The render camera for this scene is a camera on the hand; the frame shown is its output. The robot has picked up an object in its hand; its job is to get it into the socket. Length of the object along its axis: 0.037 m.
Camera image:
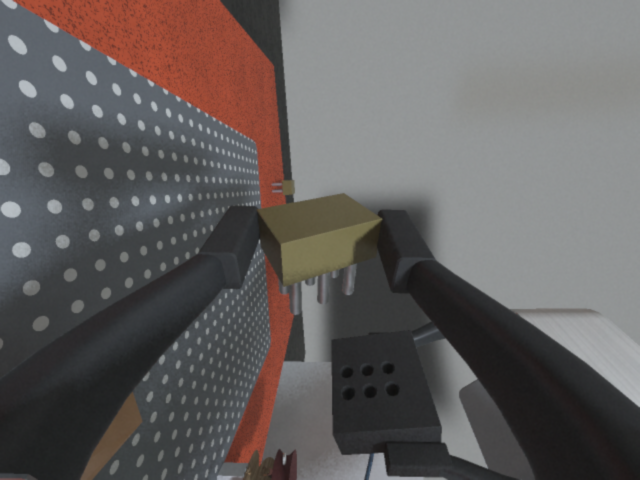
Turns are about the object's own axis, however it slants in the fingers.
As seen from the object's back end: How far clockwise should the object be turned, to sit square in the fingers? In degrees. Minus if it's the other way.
28
